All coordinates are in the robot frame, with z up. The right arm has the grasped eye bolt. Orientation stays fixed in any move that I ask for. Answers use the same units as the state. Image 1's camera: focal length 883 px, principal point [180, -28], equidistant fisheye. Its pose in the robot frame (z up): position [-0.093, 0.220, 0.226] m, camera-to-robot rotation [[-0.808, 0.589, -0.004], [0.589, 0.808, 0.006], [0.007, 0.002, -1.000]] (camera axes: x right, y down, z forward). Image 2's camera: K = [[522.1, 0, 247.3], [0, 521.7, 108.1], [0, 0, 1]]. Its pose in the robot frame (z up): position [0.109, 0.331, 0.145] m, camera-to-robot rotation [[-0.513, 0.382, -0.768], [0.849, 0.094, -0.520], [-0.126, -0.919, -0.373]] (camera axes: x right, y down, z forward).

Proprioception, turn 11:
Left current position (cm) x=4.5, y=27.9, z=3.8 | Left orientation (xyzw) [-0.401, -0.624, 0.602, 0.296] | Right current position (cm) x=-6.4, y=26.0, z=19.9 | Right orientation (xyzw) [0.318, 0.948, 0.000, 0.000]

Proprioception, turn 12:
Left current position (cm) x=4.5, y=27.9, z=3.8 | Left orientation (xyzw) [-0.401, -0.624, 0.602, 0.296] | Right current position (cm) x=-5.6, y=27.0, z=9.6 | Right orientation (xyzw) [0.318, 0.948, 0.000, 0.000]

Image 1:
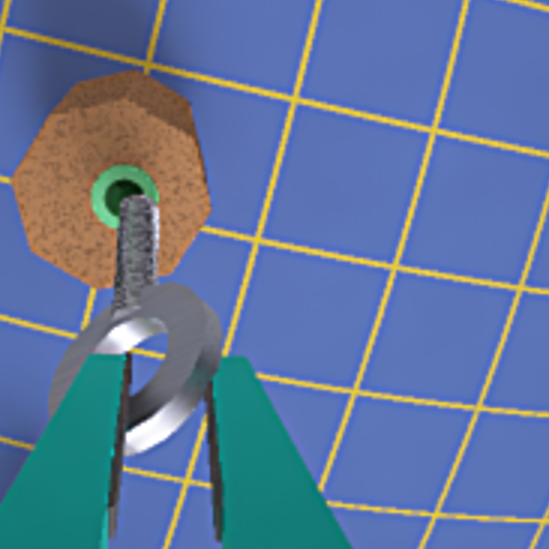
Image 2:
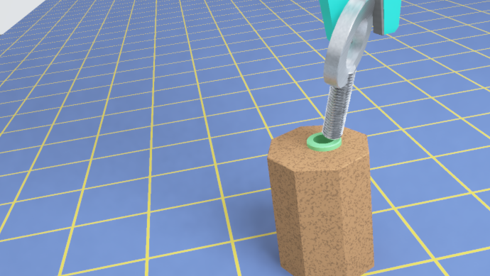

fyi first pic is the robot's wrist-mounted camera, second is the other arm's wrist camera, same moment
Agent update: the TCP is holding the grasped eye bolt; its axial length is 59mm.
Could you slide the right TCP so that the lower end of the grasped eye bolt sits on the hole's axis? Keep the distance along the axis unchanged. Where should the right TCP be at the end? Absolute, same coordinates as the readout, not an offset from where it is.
x=-5.5, y=26.7, z=9.6
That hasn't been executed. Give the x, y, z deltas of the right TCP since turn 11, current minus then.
x=0.8, y=1.0, z=-10.3
